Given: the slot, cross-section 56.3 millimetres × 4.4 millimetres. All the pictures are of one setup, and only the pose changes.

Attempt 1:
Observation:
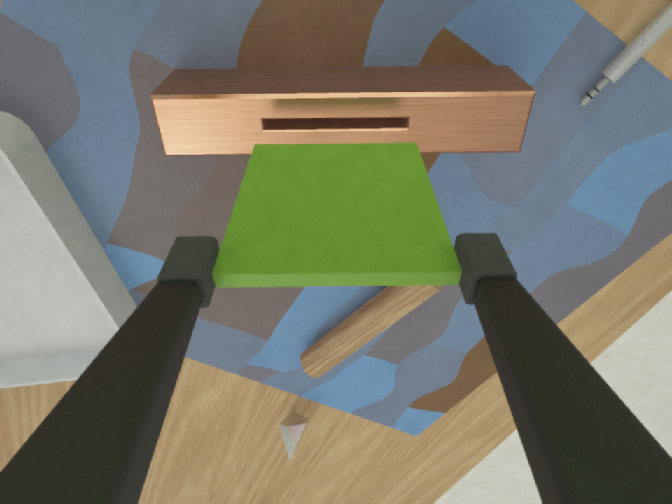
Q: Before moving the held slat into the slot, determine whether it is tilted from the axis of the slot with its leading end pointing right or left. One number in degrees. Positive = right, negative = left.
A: 0
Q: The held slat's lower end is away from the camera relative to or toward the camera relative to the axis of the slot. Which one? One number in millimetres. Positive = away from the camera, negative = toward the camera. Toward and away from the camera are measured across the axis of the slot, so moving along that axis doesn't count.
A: 0.0
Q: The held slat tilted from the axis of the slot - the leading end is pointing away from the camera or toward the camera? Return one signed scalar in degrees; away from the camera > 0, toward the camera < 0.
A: 0
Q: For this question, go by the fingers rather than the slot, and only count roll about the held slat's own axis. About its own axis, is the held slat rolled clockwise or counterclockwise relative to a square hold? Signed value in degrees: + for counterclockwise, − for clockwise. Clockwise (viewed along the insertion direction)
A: 0
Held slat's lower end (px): [335, 148]
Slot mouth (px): [335, 124]

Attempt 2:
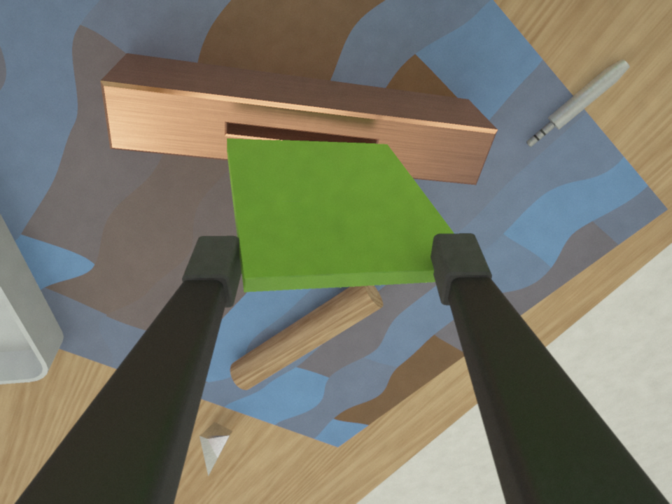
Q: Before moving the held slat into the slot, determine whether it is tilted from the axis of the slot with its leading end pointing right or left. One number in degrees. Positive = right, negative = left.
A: -8
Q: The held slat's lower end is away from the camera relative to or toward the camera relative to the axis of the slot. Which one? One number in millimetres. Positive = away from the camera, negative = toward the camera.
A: -3.1
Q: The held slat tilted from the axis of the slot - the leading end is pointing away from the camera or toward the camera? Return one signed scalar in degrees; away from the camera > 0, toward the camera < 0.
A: -1
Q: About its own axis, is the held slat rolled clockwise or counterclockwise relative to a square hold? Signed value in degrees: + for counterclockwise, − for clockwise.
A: -9
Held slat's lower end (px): [310, 146]
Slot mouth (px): [303, 137]

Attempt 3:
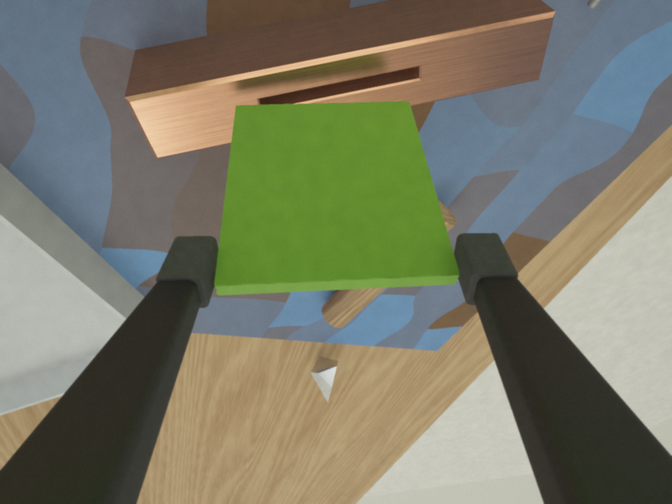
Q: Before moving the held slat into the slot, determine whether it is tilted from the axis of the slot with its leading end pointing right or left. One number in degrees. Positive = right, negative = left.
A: 8
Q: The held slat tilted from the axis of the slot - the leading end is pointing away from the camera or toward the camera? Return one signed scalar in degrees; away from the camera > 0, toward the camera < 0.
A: -1
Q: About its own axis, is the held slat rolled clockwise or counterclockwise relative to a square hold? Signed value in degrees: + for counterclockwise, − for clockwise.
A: -1
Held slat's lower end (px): [323, 108]
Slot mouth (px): [340, 89]

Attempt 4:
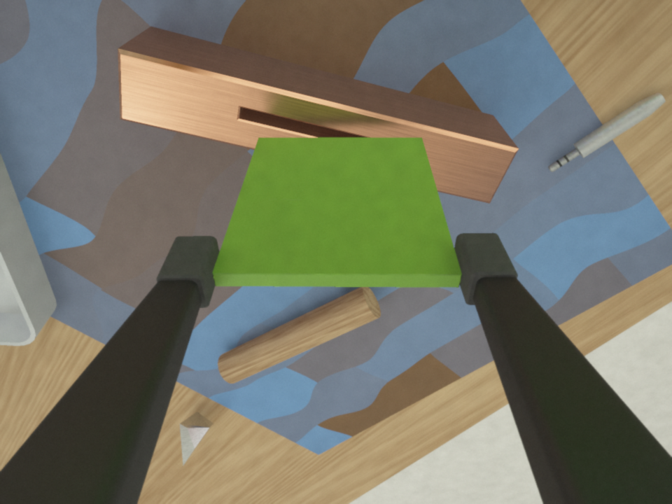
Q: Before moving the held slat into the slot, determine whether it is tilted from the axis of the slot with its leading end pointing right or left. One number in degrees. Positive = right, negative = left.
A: 1
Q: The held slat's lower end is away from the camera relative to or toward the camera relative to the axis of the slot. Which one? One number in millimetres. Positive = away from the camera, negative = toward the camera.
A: -0.4
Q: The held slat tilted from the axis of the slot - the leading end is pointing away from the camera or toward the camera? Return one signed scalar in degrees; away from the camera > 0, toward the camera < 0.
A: -2
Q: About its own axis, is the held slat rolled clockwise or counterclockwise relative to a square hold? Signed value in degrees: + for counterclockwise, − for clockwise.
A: 0
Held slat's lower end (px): [340, 142]
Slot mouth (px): [316, 132]

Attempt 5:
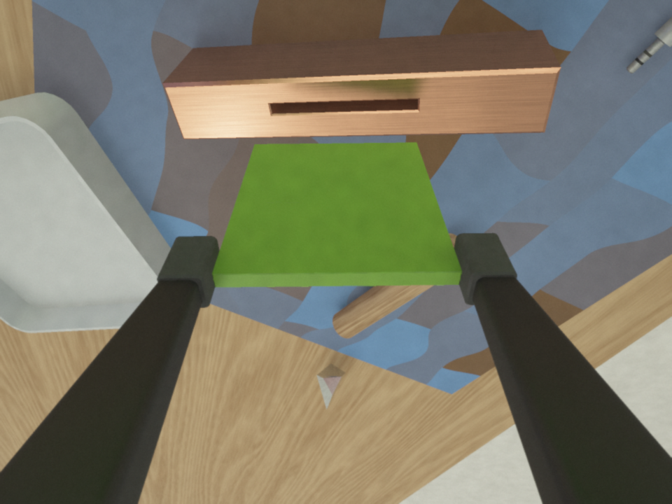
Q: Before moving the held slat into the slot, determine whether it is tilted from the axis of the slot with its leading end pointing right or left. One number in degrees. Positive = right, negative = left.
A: -6
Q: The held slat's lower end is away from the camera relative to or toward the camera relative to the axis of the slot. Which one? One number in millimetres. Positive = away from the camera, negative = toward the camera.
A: 3.4
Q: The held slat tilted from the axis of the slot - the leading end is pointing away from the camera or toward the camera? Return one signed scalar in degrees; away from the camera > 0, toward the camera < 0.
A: 10
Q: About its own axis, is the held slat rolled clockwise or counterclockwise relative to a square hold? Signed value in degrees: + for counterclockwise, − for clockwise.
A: 0
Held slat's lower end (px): [335, 148]
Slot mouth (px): [342, 107]

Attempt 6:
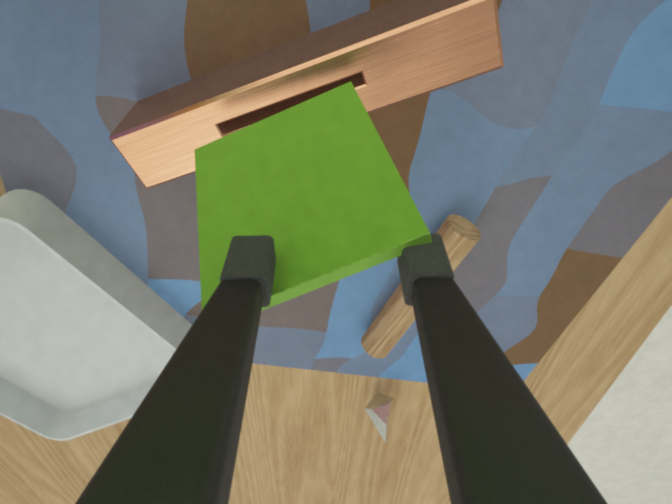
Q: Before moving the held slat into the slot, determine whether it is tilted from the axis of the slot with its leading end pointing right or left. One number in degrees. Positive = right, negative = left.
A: -14
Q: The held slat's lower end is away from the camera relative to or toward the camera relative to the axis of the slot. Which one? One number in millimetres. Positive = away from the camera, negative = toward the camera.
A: -0.8
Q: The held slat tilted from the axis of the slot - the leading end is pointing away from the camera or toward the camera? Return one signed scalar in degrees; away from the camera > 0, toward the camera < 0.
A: -4
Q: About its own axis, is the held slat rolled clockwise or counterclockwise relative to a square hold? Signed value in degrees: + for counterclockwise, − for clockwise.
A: 18
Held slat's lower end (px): [273, 120]
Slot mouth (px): [288, 105]

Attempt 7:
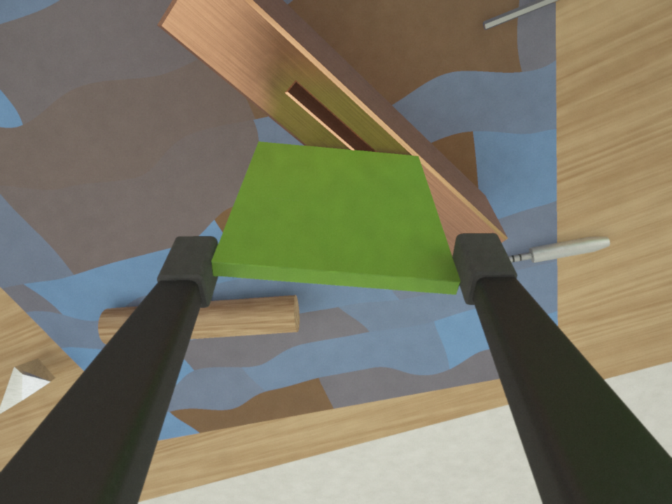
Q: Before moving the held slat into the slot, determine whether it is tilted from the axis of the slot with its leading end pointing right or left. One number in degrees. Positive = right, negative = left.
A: 1
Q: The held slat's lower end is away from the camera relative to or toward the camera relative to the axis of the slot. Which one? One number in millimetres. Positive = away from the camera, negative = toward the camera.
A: 3.5
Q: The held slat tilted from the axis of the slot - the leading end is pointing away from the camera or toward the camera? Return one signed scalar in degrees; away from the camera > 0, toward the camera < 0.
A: 2
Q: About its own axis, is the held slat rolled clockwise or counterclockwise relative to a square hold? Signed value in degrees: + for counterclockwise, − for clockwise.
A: -6
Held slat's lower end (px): [338, 153]
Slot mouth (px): [354, 142]

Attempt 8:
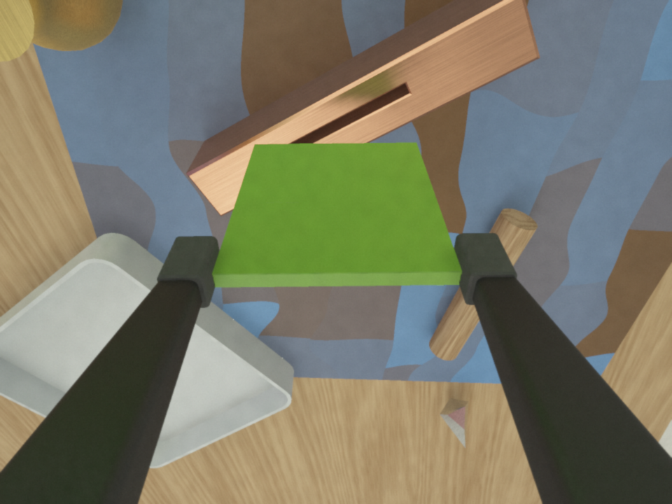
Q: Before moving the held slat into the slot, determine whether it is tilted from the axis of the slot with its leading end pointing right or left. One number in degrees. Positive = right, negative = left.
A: 0
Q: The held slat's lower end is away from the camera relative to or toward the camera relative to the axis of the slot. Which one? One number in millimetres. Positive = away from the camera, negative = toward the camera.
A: -1.0
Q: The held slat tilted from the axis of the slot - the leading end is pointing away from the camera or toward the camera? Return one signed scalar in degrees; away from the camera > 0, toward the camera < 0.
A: 0
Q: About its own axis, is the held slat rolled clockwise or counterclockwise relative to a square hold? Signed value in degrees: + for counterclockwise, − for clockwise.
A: 0
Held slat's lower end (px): [335, 148]
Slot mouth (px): [341, 123]
